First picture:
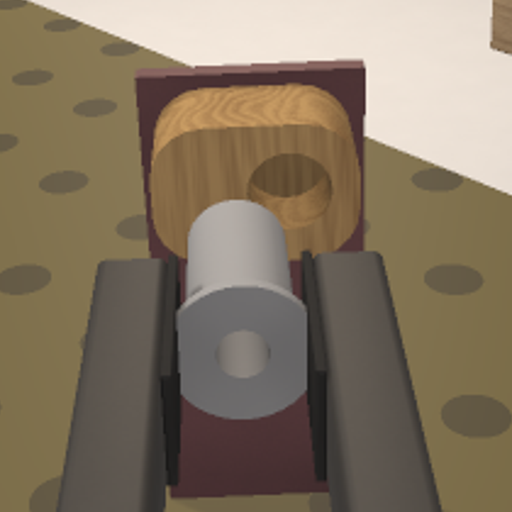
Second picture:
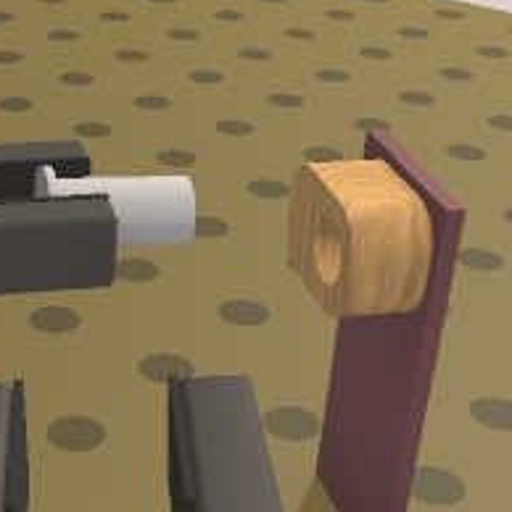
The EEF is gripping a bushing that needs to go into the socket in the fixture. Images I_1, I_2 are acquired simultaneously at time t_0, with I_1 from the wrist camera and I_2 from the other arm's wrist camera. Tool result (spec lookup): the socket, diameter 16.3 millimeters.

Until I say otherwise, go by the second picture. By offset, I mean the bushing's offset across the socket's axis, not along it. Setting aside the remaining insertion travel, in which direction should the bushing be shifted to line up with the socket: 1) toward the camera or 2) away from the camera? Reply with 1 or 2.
1
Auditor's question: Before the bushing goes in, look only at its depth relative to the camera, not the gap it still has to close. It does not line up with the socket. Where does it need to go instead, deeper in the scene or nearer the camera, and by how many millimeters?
Nearer the camera, 5.5 mm
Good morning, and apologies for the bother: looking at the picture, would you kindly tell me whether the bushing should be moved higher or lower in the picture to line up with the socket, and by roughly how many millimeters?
Lower, by 11.3 mm
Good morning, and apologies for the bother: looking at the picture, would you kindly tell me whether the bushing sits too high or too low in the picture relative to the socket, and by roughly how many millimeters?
Too high, by 11.3 mm
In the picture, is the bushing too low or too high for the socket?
It's too high in the picture.
